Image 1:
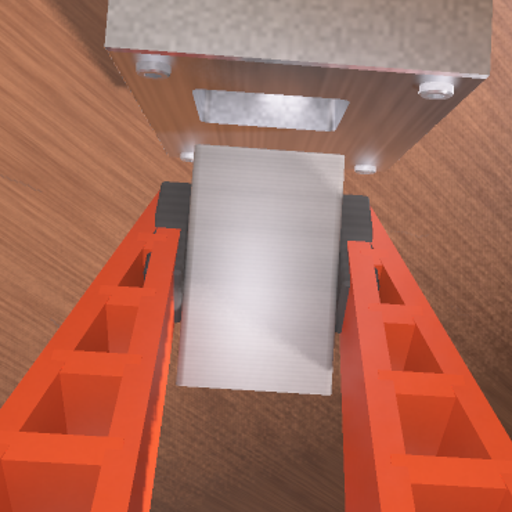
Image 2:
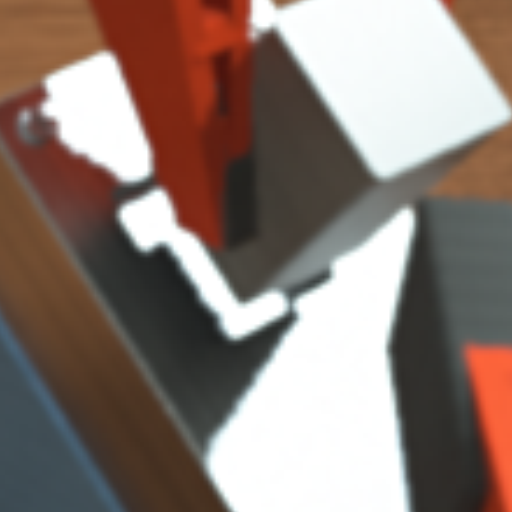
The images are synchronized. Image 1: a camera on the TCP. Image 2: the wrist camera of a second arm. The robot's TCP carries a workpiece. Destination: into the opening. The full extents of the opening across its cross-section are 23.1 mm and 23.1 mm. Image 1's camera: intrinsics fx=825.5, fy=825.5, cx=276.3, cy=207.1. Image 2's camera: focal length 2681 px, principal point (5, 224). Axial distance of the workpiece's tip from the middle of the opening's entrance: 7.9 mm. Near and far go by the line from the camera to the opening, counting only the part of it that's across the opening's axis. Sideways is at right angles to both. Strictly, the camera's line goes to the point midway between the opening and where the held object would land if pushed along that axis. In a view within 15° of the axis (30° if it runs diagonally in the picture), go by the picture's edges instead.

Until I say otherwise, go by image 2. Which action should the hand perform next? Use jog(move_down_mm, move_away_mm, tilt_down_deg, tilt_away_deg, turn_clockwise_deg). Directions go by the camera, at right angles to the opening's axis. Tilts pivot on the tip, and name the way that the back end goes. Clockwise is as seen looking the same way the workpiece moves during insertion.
jog(0.1, -0.3, 0, 0, -1)
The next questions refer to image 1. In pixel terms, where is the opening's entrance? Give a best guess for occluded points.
(269, 112)
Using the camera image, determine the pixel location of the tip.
(267, 161)
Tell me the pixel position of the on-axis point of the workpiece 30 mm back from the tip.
(254, 355)
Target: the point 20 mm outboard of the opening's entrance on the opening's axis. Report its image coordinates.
(260, 238)
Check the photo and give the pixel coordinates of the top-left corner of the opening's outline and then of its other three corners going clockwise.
(191, 88), (351, 100), (334, 131), (200, 122)
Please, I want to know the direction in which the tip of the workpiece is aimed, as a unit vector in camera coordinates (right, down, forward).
[0.07, -0.99, 0.11]
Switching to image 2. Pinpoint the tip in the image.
(255, 205)
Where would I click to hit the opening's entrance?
(226, 235)
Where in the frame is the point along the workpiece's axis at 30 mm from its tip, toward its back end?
(376, 84)
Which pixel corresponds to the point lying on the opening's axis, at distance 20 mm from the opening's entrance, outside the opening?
(301, 160)
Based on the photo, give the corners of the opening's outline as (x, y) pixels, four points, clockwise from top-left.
(106, 190), (242, 128), (342, 279), (209, 348)
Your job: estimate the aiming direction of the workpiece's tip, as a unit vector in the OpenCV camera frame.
[-0.38, 0.44, 0.81]
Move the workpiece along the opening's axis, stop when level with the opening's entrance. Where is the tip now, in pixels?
(226, 233)
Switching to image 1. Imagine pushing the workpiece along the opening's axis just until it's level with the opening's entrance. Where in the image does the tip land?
(270, 111)
